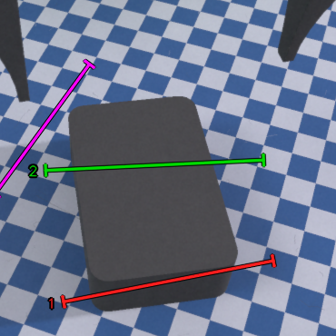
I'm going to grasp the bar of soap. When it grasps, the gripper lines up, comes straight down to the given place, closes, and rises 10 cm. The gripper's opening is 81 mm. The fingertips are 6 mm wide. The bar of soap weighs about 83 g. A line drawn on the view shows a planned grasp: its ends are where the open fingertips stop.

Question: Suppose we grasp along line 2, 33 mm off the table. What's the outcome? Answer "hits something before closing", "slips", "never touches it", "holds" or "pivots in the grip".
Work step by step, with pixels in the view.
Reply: Open fingertips: (45, 170) and (263, 160)
Way in: clear.
Between the pads: nothing. They close 8 mm short of it.
Answer: never touches it
